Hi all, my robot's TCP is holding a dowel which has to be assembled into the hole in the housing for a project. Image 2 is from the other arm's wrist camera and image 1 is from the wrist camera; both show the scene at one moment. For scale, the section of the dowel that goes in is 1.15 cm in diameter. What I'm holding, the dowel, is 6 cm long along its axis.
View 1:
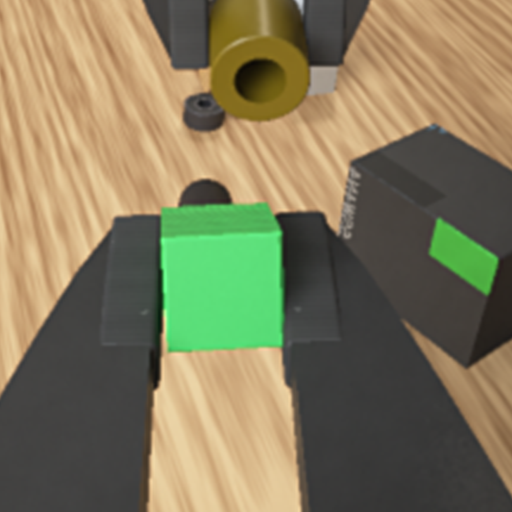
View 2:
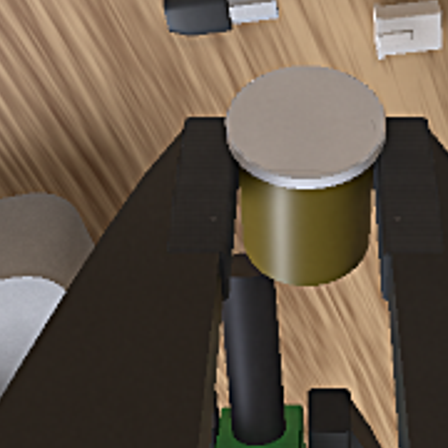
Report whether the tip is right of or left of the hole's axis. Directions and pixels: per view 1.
Left
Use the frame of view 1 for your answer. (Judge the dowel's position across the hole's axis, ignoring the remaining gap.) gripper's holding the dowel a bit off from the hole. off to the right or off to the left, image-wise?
to the left
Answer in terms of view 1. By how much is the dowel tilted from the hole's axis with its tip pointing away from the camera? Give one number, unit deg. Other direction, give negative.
26
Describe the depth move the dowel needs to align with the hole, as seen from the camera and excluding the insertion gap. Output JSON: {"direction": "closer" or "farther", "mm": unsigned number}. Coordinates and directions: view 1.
{"direction": "closer", "mm": 13.5}
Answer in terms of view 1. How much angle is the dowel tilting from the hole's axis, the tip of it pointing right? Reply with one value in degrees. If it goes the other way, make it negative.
-4
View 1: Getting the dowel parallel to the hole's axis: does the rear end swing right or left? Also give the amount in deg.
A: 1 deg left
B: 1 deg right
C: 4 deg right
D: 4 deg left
D
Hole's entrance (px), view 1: (260, 81)
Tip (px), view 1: (205, 205)
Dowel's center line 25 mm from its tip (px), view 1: (211, 236)
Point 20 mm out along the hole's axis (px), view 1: (264, 133)
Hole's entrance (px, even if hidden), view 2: (306, 235)
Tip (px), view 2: (245, 264)
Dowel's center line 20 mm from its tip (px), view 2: (252, 352)
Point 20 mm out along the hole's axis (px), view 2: (306, 302)
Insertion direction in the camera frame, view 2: [0.00, -0.75, -0.66]
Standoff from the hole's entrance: 26.3 mm
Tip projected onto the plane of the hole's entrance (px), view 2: (239, 177)
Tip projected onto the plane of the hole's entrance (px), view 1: (205, 133)
